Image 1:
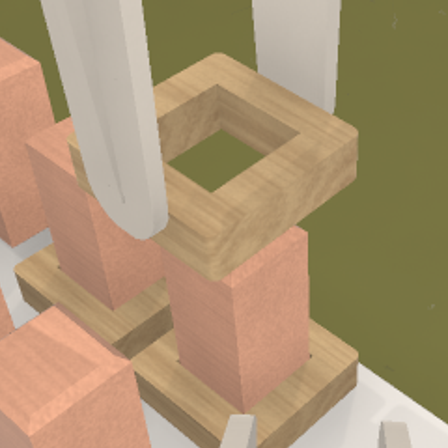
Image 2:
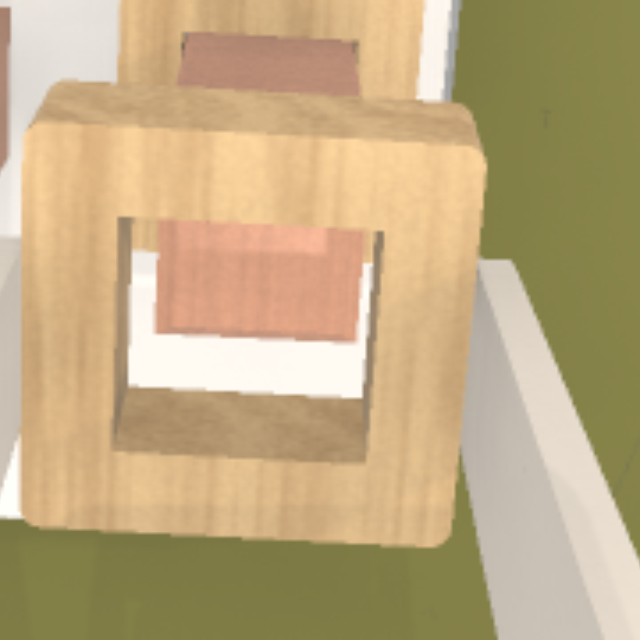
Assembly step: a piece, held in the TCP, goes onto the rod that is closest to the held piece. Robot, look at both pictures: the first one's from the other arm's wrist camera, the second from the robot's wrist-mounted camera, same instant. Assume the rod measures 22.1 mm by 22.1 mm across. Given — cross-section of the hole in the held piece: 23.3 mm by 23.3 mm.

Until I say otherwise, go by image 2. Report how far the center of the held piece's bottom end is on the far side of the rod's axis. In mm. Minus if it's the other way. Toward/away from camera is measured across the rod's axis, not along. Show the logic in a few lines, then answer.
Image 2: leading end at [250, 285], rod at [260, 252]
Image 1: leading end at [218, 180], rod at [233, 227]
Let g be the gap along the axis, d the offset away from image 2's camera, and s the offset to the right in image 2
s ≈ -0.9 mm
In image 2 it looks 3.2 mm out along the axis: 0.41 g + 0.91 d + 0.01 s = 3.2
In image 1 it looks 9.6 mm out along the axis: 0.74 g - 0.51 d + 0.44 s = 9.6
Solving: g = 12.2 mm, d = -2.0 mm
=> -2.0
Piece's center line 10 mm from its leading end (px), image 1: [214, 141]
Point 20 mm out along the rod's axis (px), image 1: [226, 151]
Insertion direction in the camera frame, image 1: [-0.03, 0.71, 0.70]
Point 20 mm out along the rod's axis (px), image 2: [257, 342]
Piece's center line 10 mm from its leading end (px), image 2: [246, 335]
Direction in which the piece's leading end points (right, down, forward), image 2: [0.00, -0.26, 0.96]
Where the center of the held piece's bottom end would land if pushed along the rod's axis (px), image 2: [253, 234]
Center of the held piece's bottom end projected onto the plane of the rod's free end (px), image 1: [223, 225]
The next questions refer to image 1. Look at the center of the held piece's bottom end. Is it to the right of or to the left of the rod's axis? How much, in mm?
2.0 mm left
